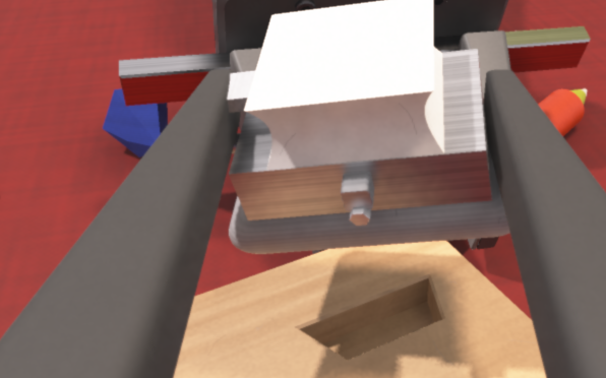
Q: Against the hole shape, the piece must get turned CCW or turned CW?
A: CCW

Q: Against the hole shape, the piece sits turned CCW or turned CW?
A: CW

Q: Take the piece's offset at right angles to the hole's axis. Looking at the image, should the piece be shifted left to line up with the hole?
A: Yes

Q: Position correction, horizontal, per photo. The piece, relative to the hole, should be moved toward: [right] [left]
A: Left

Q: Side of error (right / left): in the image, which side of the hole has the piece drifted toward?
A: Right

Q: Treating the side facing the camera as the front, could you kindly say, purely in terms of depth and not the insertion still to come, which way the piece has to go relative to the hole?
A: Toward the front

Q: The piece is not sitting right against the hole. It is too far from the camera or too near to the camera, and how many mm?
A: Too far from the camera, by 4.8 mm.

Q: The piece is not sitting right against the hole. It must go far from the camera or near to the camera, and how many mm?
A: Near to the camera, by 4.8 mm.

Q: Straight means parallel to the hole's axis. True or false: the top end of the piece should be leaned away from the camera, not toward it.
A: True

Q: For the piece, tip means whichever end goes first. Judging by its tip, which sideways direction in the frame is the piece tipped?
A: Right

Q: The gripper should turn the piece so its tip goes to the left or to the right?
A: So the tip goes to the left.

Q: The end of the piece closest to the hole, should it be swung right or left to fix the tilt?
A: It should be swung left.
